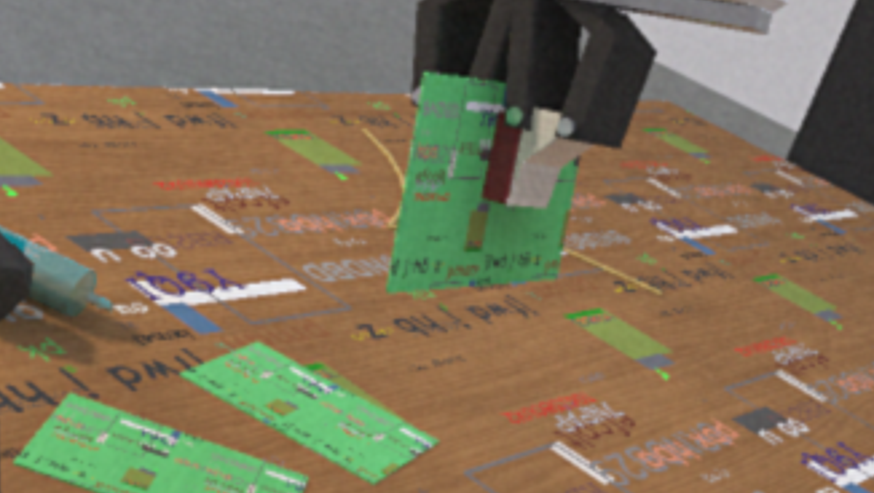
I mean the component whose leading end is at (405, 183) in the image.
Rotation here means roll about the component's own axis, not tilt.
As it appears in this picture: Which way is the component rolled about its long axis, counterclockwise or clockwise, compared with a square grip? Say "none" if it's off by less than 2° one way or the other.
none

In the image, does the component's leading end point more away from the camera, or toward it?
Toward
